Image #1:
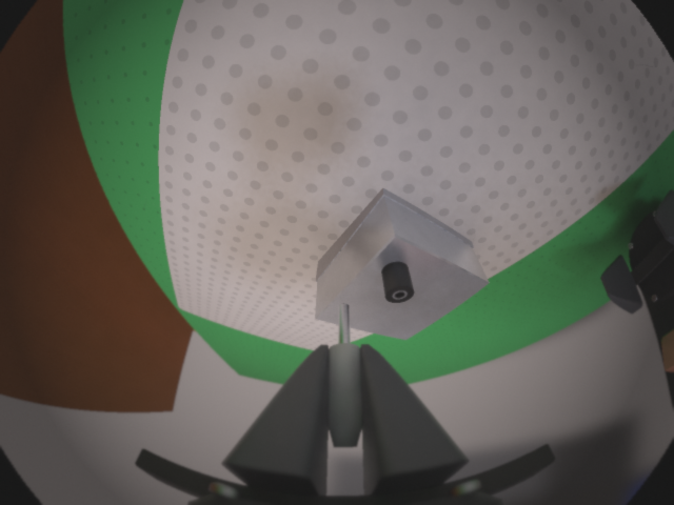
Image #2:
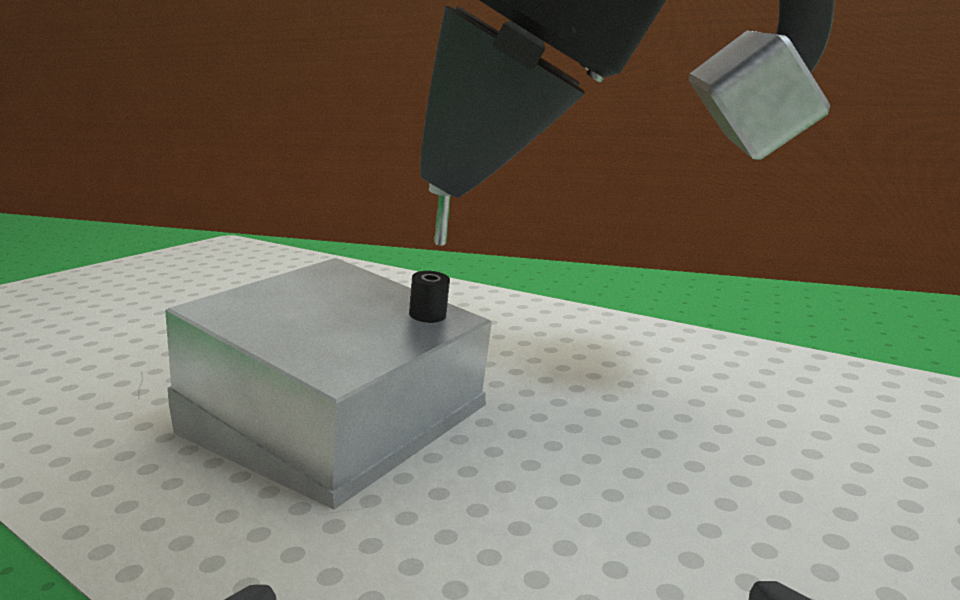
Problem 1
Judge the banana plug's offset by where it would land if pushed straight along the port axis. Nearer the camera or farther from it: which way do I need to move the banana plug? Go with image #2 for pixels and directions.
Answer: Nearer the camera.
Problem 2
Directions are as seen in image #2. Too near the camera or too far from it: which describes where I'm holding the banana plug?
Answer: Too far from it.
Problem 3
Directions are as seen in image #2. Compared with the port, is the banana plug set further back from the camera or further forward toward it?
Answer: Further back
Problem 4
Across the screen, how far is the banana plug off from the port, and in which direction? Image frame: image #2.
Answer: 1.8 mm to the right
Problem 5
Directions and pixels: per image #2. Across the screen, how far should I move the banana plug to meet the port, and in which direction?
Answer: 1.8 mm to the left
